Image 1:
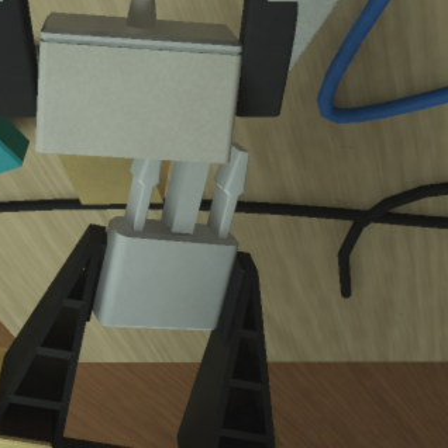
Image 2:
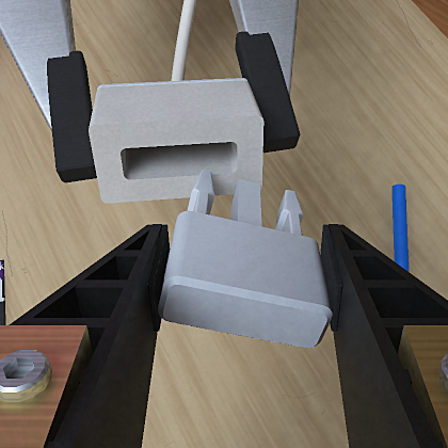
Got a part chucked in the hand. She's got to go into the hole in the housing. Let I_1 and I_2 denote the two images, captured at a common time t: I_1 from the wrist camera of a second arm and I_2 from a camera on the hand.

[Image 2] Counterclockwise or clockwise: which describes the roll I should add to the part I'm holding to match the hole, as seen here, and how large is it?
Counterclockwise, 15°.

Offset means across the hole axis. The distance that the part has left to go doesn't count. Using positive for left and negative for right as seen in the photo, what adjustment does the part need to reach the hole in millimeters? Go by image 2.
+13.3 mm

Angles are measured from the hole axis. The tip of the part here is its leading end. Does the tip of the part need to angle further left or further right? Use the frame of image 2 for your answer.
Further left

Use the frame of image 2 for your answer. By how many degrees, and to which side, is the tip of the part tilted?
8° to the right

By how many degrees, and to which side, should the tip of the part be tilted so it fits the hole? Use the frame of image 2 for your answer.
8° to the left

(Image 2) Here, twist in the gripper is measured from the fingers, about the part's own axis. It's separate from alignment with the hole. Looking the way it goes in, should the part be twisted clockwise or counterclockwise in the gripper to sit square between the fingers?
It should be twisted counterclockwise in the gripper.

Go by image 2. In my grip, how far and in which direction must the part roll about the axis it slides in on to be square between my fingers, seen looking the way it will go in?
15° counterclockwise

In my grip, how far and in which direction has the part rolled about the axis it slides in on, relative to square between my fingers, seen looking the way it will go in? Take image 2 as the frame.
15° clockwise

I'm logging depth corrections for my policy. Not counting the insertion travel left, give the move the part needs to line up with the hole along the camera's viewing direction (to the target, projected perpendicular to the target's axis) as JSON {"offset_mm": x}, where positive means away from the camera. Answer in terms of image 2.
{"offset_mm": -10.6}

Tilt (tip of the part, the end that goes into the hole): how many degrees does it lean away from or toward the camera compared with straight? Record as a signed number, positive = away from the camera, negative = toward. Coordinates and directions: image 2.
4°

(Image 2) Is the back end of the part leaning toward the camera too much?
Yes
